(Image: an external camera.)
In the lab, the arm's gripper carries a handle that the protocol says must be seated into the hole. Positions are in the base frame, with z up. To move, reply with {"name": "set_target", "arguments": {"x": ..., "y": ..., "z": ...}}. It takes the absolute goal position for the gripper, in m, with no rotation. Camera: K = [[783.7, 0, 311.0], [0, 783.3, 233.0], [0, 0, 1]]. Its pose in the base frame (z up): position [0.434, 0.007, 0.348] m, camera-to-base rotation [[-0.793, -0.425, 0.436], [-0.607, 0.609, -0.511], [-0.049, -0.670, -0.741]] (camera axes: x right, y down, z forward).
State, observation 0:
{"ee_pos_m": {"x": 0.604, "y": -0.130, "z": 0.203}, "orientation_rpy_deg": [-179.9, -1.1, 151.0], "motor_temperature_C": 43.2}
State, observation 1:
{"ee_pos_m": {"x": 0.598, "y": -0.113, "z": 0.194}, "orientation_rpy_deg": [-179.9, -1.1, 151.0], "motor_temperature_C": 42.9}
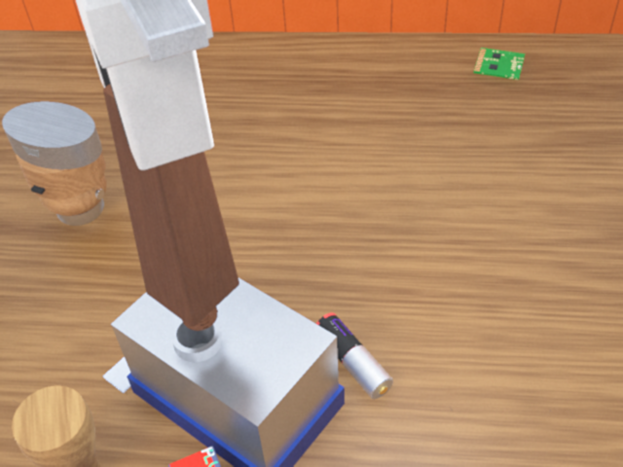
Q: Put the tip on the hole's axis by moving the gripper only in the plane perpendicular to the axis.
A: {"name": "set_target", "arguments": {"x": 0.601, "y": -0.111, "z": 0.194}}
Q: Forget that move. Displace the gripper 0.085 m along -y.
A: {"name": "set_target", "arguments": {"x": 0.598, "y": -0.198, "z": 0.194}}
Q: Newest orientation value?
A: [-179.9, -1.1, 151.0]
